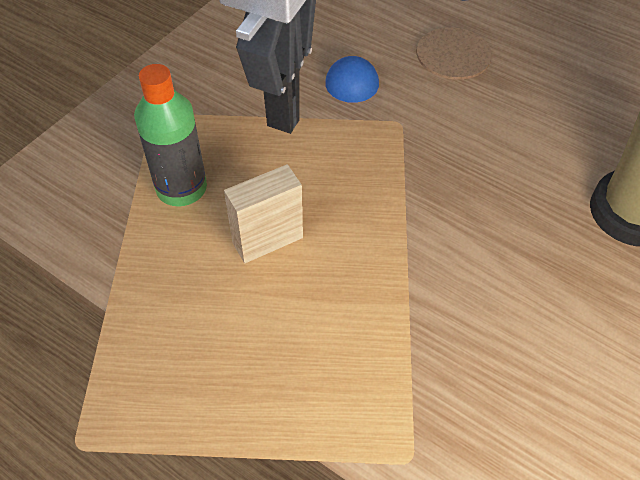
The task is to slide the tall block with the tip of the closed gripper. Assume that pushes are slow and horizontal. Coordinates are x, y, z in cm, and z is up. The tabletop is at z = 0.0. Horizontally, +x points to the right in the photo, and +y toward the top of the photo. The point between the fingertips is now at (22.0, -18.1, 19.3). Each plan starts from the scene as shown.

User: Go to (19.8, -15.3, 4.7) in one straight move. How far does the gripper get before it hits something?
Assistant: About 11.1 cm

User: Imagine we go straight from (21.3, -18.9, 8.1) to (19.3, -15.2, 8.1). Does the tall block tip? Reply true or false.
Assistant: true

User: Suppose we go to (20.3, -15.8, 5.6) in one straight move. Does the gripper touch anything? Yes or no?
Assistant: Yes
